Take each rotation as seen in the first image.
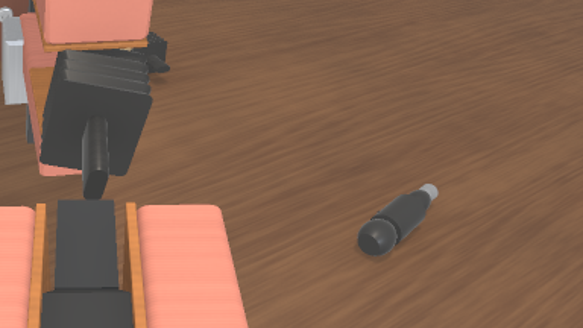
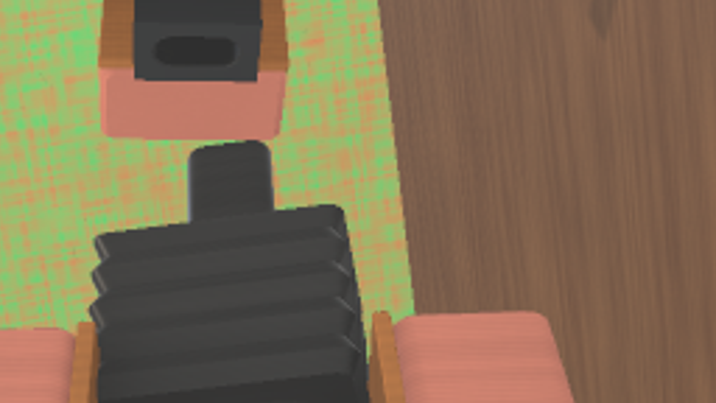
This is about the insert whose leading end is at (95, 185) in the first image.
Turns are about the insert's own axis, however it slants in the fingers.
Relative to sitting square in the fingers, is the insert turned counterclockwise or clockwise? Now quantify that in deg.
Clockwise, 9°
